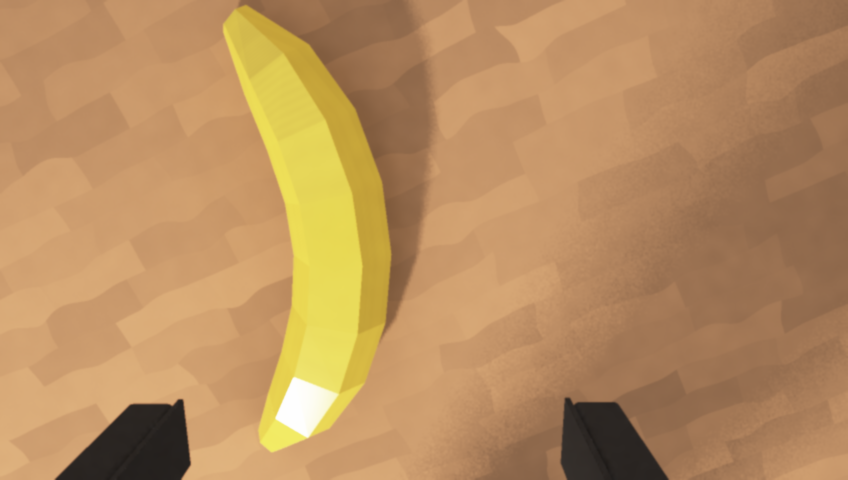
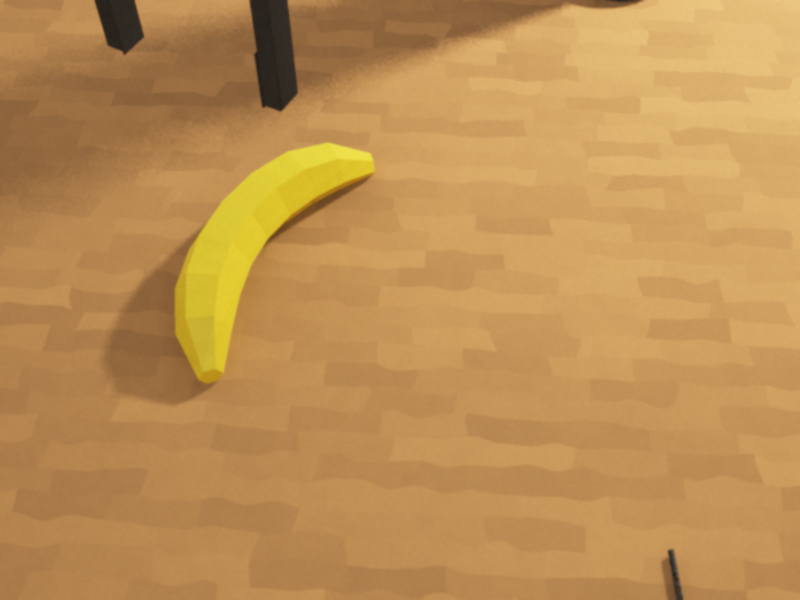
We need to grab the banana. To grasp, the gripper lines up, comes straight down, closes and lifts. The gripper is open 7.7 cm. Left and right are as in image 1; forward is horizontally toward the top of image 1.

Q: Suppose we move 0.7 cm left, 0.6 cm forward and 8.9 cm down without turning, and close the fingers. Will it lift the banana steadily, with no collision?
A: Yes

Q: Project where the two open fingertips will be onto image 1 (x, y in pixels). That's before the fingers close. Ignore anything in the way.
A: (270, 274) and (481, 273)

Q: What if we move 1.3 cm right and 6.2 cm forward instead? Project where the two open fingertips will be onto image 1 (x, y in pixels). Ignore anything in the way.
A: (224, 123) and (654, 121)

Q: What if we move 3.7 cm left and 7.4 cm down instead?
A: (171, 306) and (398, 305)

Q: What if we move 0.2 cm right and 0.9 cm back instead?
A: (203, 468) and (571, 466)
